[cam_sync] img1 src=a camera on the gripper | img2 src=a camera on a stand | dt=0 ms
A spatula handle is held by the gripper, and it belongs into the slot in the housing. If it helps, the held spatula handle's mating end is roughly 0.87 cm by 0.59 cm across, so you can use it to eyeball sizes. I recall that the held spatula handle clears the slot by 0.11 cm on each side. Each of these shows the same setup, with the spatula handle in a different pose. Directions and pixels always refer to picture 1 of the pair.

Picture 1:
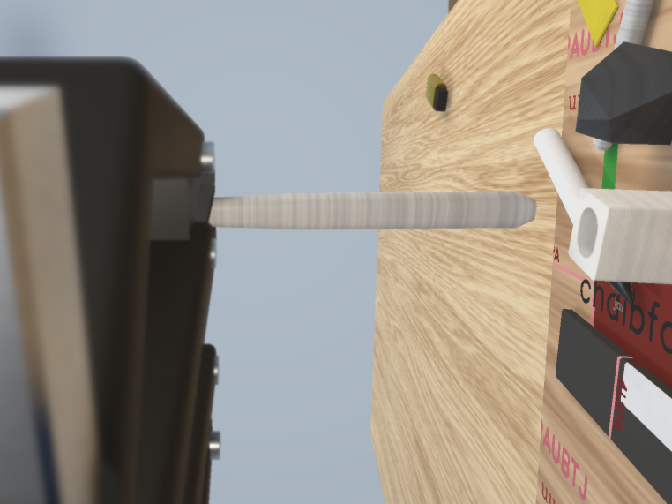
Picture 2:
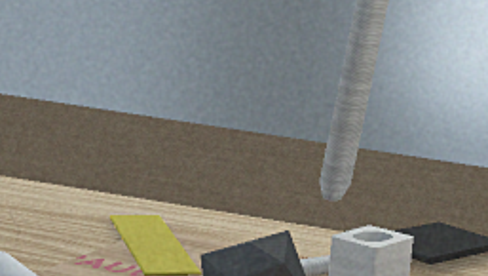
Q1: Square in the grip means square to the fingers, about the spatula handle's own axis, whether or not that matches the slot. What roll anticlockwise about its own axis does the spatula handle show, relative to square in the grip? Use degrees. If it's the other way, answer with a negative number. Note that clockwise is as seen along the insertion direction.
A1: 0

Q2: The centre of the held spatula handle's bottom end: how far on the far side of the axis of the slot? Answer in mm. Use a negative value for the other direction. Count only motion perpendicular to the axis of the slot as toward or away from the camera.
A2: 12.2

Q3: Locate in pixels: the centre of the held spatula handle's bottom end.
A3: (532, 209)

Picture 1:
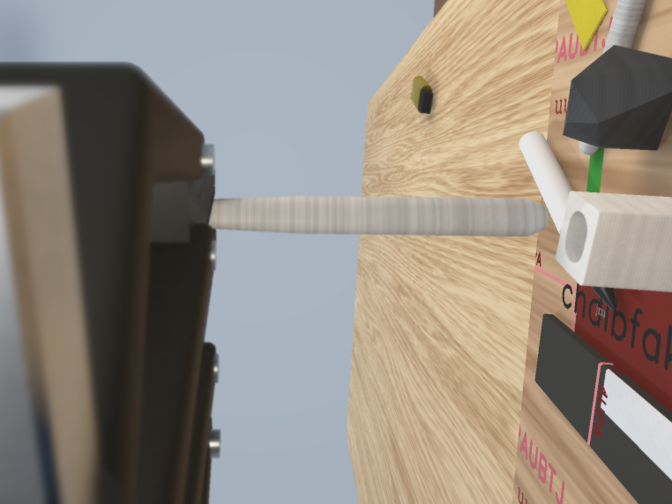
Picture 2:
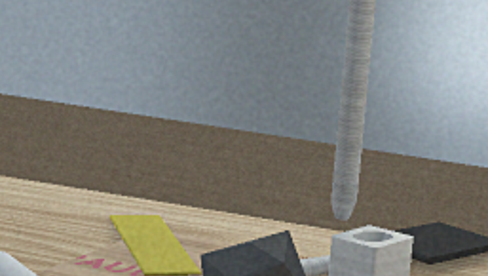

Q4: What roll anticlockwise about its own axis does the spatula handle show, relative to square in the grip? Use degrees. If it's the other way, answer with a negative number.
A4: 29

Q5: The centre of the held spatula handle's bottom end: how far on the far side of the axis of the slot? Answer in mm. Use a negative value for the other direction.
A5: 8.9

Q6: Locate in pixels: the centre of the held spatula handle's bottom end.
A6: (544, 217)

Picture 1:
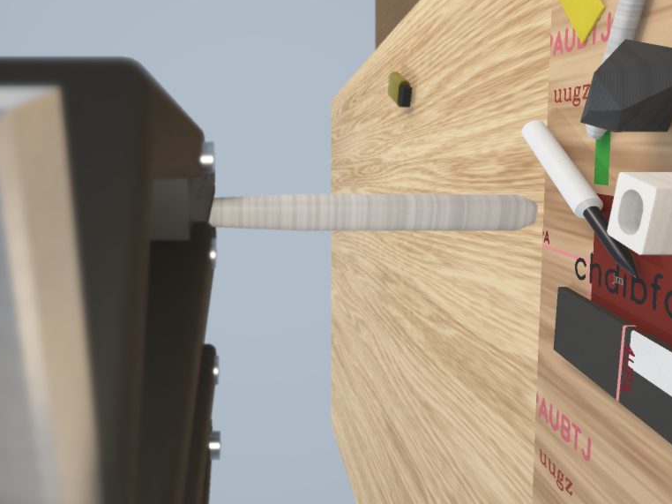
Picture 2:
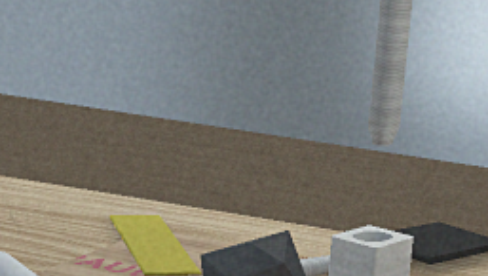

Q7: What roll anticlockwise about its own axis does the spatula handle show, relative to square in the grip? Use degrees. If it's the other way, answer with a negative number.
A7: 0

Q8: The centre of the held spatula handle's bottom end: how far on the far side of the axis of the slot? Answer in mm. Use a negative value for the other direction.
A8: 0.0

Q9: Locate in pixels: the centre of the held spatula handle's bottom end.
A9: (533, 212)

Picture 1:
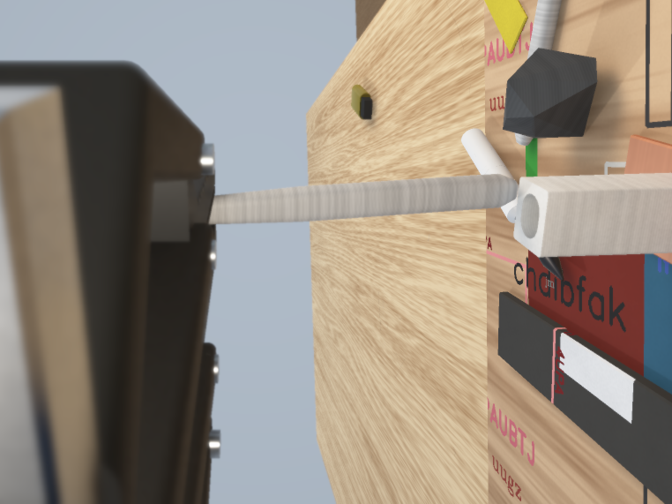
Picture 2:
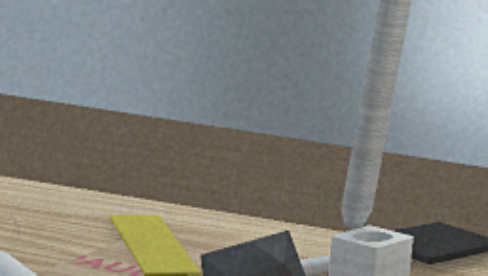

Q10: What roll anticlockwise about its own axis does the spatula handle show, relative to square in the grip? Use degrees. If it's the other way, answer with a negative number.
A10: 0

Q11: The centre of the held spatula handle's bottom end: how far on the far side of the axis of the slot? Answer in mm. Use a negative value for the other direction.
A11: 6.9

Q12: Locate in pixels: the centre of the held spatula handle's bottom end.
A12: (513, 189)
